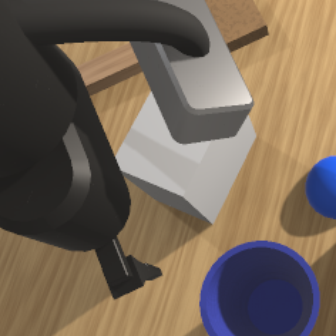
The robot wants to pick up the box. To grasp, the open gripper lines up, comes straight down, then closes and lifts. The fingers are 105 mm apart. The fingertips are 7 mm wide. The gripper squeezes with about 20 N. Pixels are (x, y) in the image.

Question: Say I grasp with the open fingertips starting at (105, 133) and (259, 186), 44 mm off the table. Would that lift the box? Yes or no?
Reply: Yes
